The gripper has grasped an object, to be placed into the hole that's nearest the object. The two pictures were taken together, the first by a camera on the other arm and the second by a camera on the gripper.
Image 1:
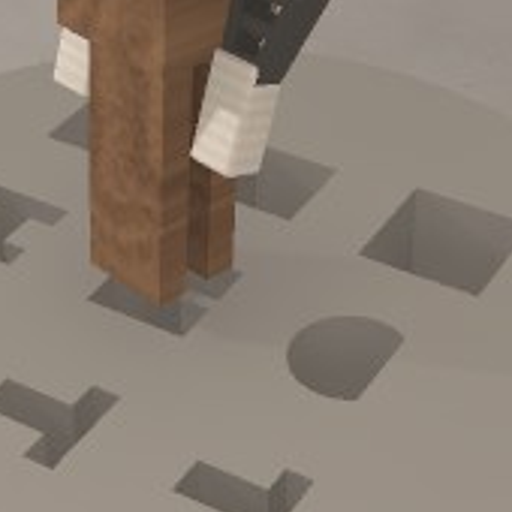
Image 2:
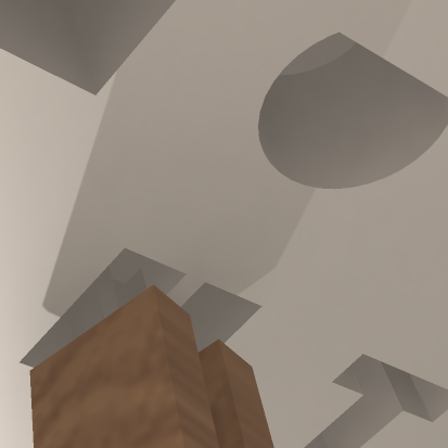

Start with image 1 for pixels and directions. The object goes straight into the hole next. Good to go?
Not yet. Swing the object's back end 4° to the left and 4° nearer to the camera, pivoting on its tip. Turn it 13° anticlockwise, as seen from its back end. Then guide it straight in.
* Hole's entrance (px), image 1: (165, 286)
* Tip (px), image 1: (161, 267)
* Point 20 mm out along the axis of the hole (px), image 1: (160, 193)
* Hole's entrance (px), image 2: (141, 334)
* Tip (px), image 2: (141, 364)
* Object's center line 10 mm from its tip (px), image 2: (153, 439)
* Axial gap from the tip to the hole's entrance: 4 mm
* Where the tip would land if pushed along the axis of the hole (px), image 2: (135, 338)
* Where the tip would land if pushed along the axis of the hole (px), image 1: (162, 284)
